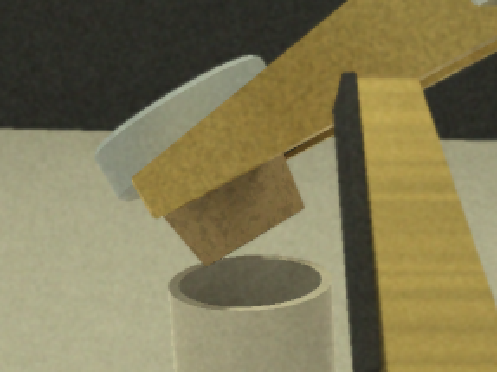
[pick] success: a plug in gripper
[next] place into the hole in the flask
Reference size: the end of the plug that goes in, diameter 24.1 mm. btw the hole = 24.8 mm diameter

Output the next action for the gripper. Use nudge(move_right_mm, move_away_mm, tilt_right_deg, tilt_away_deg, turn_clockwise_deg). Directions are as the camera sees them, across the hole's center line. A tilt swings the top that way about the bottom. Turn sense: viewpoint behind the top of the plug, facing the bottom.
nudge(-1.4, 0.4, 28, -18, 0)
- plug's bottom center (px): (255, 237)
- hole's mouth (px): (249, 281)
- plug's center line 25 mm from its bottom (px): (180, 113)
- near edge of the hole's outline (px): (251, 306)
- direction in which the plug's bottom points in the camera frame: [0.51, 0.85, -0.09]
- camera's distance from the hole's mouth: 21.7 cm
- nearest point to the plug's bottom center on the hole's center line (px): (247, 237)
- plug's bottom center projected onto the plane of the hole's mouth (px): (257, 281)
